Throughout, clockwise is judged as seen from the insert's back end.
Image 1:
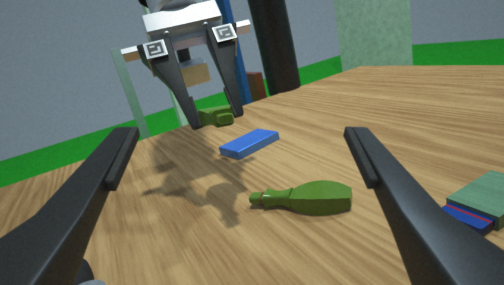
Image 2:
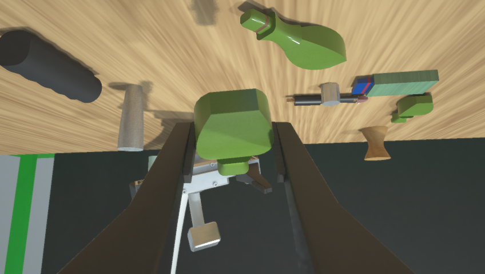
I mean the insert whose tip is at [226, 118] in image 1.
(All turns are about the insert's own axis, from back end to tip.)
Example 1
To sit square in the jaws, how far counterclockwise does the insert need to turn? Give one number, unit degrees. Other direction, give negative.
-6
